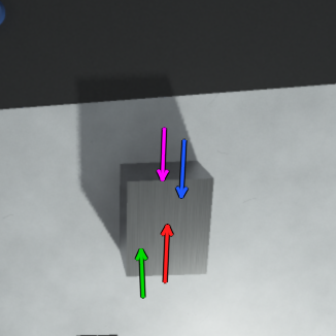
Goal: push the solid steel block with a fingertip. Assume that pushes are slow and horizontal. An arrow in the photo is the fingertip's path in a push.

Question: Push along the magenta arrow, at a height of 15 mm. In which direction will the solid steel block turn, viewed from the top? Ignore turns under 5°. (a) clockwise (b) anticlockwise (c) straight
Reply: c
